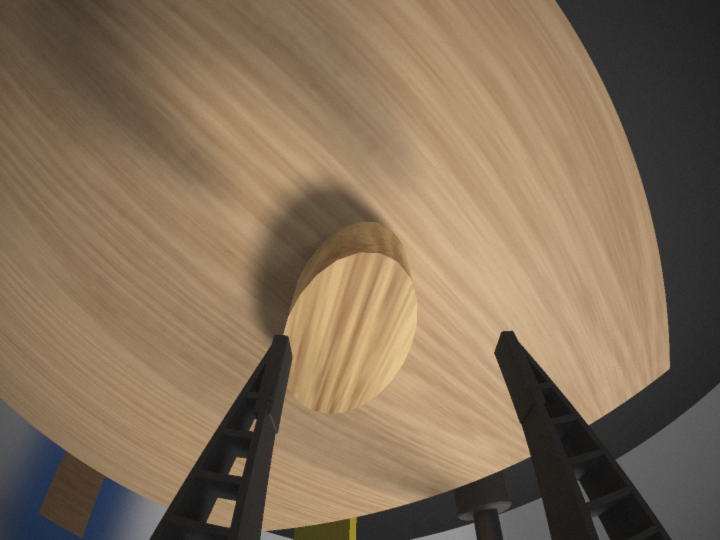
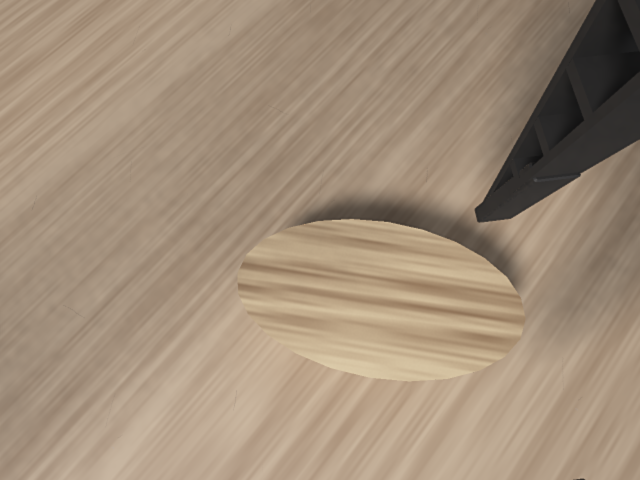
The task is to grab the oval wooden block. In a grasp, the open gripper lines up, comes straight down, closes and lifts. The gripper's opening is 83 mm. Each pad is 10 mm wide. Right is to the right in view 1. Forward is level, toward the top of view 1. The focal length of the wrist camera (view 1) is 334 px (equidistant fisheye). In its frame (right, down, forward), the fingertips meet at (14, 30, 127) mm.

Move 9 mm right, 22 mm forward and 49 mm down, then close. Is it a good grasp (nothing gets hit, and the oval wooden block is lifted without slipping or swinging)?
No.
